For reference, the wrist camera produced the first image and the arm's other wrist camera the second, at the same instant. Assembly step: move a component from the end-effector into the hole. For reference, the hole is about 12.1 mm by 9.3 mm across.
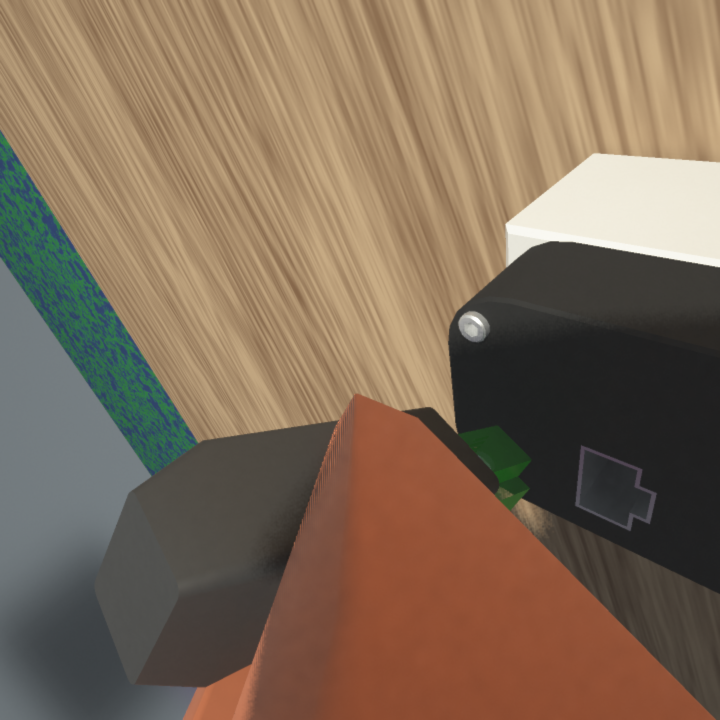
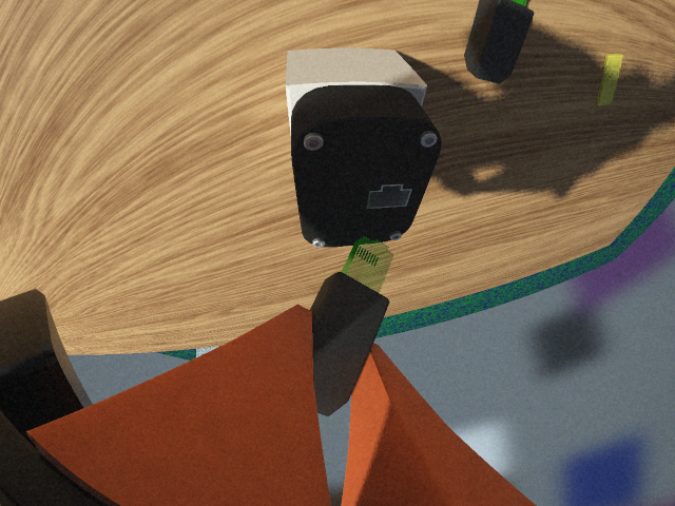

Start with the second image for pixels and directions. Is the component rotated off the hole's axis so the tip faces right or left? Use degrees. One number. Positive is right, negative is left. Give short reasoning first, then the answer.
Tip at (374, 247)
30 mm back along its center line: (336, 334)
If it were straight, that would be at (394, 340)
The difference has a component of 54.8 px left
At about 3.56 px/mm, that's 54.8 / 3.56 = 15.4 mm
Its tail end leans asin(15.4 / 30) = 31° that way, so its tip points right
Answer: 31
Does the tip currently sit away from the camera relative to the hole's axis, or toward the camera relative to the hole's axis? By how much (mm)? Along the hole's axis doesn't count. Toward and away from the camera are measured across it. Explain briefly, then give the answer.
The second image: tip at (374, 247), hole at (389, 198)
The first image: tip at (492, 470), hole at (606, 488)
Let g be the gap along the axis, d the offset away from the second image's camera, and s the offset to the right in the second image
s ≈ -8.3 mm
In the second image it looks 13.5 mm out along the axis: 0.79 g + 0.62 d + 0.04 s = 13.5
In the first image it looks -13.5 mm across the axis (right is positive): -0.85 d + 0.53 s = -13.5
Solving: g = 9.1 mm, d = 10.7 mm
Answer: Away, 10.7 mm
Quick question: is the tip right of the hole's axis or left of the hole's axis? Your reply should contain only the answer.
Left
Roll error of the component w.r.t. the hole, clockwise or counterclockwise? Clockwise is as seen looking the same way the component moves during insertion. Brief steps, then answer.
Across its tip, its midline runs from (359, 238) to (389, 256)
Matched to the hole, that would run from (357, 241) to (391, 254)
So it's rolled about 21° clockwise
Answer: Clockwise
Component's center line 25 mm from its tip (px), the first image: (372, 509)
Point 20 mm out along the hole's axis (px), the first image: (538, 596)
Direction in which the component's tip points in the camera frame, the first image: [0.69, -0.03, 0.72]
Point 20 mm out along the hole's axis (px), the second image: (406, 256)
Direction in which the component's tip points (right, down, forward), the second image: [0.40, -0.82, 0.40]
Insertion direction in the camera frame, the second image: [-0.13, -0.86, 0.49]
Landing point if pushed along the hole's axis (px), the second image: (369, 224)
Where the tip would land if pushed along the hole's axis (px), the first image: (523, 431)
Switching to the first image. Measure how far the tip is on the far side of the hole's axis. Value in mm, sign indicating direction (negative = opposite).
-0.1
